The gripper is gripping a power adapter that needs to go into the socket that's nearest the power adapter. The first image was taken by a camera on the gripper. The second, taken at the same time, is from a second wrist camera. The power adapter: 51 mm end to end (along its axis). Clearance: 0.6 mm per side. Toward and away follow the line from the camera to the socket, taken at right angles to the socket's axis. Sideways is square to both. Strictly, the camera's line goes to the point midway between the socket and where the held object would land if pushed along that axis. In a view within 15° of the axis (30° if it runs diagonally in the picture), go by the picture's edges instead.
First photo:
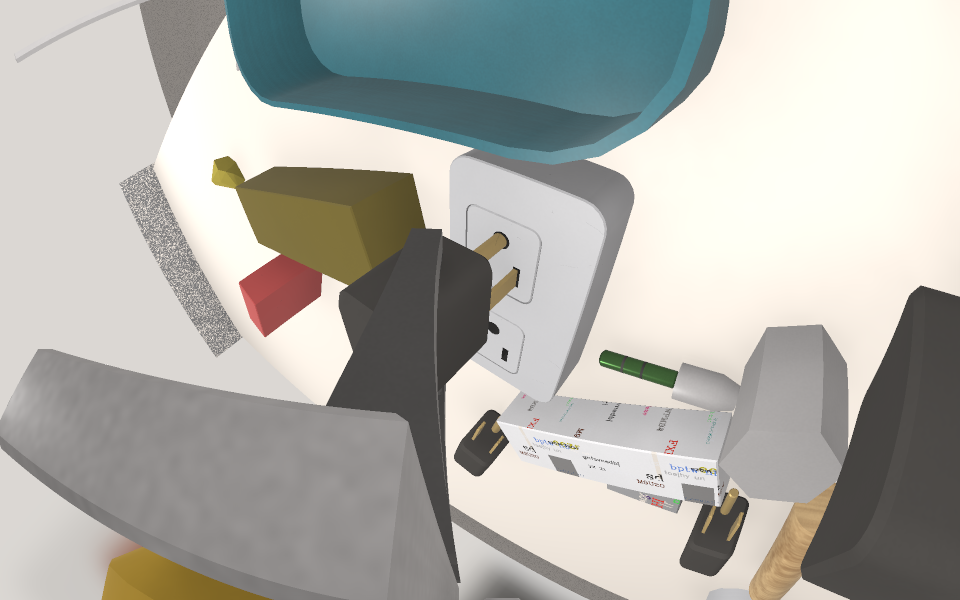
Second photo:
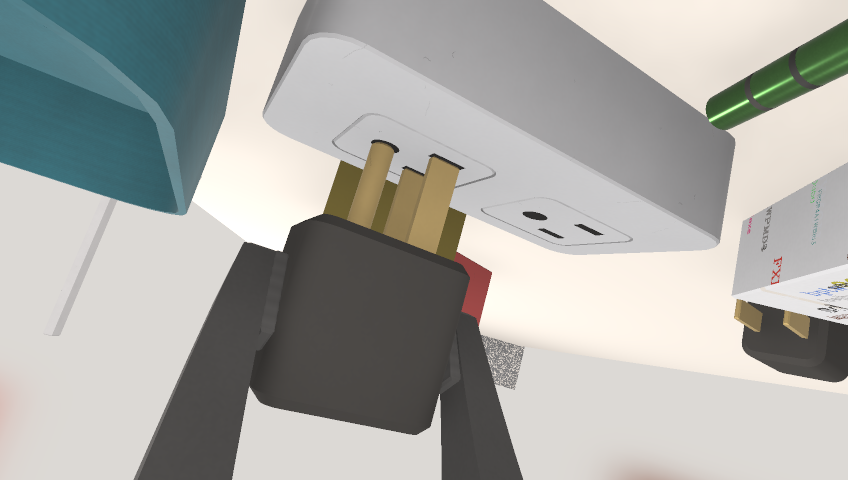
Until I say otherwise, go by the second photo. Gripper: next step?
It's lined up and straight, so guide it straight in.

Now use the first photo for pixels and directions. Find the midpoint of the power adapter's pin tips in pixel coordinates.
(499, 255)

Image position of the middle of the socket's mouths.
(499, 255)

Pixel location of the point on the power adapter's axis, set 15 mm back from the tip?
(468, 281)

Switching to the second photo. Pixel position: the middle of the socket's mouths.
(410, 158)

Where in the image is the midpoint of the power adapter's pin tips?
(408, 158)

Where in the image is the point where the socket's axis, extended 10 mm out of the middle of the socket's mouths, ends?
(396, 203)

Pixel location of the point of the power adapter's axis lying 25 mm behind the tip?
(372, 275)

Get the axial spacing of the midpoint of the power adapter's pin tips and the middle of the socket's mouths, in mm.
0.2 mm

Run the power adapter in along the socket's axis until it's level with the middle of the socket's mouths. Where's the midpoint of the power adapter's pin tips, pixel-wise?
(409, 157)

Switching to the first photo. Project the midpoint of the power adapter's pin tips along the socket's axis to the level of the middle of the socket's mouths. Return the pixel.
(499, 254)
